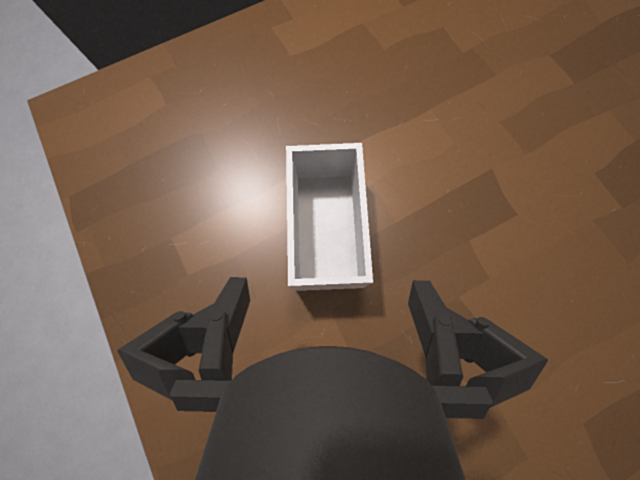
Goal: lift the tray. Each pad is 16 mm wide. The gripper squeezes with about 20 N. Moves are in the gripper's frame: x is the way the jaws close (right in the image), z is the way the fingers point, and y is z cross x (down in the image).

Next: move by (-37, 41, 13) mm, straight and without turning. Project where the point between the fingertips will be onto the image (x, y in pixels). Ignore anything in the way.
(267, 326)

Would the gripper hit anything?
No

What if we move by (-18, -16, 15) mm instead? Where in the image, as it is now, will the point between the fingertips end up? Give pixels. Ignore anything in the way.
(294, 246)

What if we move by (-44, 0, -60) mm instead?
(195, 410)

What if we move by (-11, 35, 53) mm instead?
(313, 277)

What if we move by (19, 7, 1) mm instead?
(366, 300)

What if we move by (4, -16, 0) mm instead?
(337, 265)

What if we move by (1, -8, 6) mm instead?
(332, 270)

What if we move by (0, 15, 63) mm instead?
(328, 247)

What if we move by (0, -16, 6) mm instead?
(329, 257)
